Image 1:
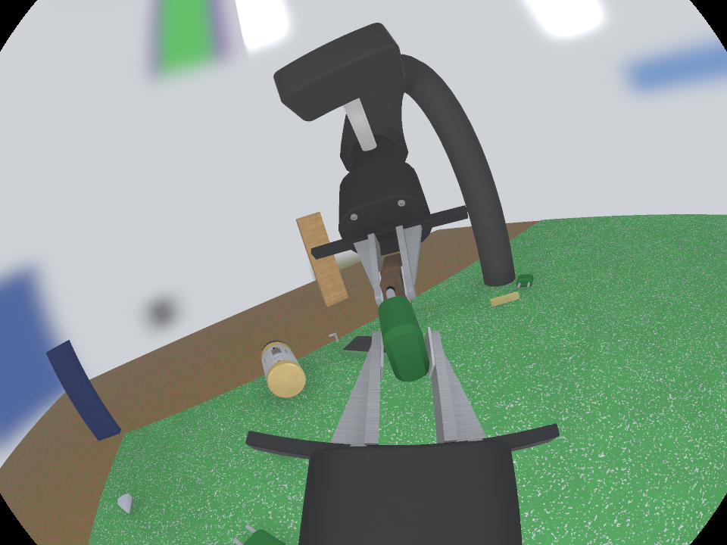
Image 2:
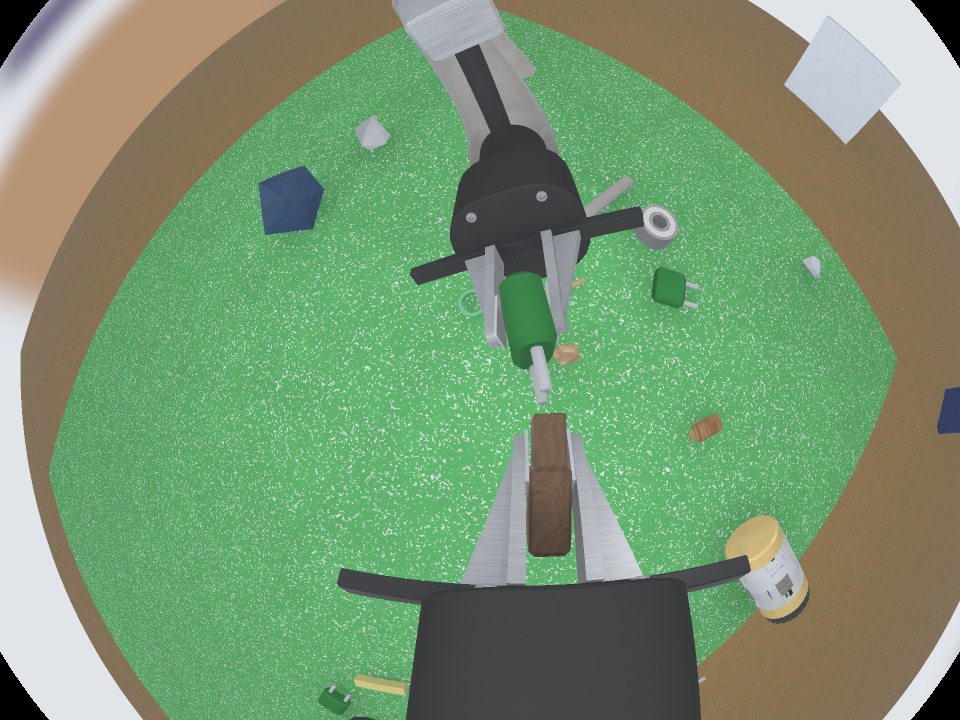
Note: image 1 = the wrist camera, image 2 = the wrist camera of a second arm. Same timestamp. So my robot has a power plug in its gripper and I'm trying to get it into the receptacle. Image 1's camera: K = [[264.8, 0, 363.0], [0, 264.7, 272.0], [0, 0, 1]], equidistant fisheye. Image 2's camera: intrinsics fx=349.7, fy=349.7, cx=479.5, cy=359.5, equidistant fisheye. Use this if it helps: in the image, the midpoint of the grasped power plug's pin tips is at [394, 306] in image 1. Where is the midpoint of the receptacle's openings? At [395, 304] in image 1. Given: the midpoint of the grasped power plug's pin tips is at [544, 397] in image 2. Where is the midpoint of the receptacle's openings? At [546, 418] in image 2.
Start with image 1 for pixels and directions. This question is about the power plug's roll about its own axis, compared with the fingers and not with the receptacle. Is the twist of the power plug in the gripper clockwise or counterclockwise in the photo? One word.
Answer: counterclockwise

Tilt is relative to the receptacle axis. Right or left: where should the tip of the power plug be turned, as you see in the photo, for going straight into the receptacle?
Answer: right

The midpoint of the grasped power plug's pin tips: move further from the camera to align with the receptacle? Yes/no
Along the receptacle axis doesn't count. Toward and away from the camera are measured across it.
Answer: Yes

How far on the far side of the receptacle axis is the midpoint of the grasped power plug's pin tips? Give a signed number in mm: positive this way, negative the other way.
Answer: -2.7

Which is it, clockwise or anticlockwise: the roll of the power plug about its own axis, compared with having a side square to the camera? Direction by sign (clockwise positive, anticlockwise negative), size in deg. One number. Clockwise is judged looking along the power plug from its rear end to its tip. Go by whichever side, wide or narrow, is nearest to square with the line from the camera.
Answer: -1
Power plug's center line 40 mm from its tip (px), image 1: [407, 353]
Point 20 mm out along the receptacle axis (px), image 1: [393, 323]
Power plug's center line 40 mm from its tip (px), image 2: [521, 299]
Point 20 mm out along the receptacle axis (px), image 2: [544, 363]
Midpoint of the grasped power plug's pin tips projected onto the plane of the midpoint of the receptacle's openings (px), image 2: [544, 417]
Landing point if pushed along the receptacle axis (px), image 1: [395, 300]
